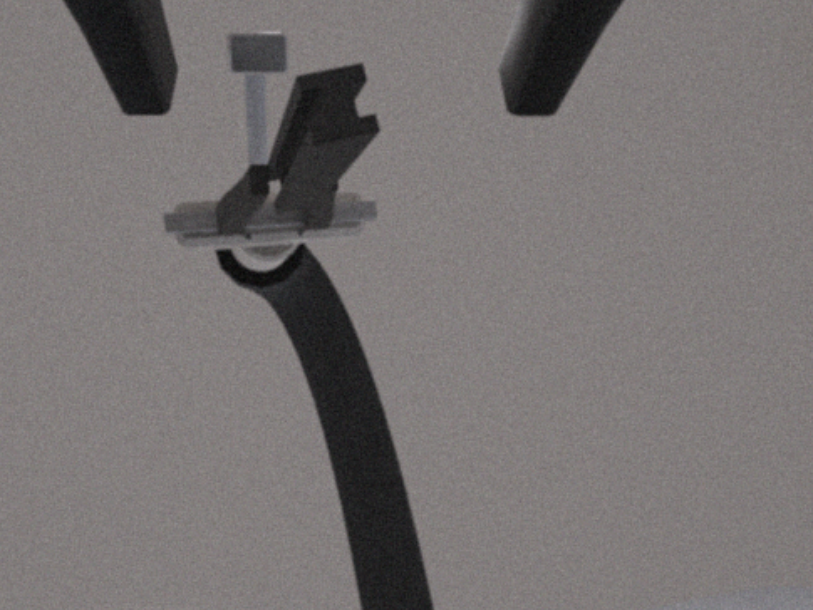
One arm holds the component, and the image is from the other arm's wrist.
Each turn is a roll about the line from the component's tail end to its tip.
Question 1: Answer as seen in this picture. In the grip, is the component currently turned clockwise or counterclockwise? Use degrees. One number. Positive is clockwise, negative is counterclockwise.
-9.8
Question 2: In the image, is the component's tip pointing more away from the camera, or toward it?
toward
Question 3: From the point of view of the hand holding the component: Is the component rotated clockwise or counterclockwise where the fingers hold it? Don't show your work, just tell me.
clockwise
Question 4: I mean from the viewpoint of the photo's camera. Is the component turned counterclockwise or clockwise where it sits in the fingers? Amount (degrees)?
9.8° counterclockwise
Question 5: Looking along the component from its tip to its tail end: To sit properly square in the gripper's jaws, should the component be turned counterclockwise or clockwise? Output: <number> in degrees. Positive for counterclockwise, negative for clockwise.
-9.8
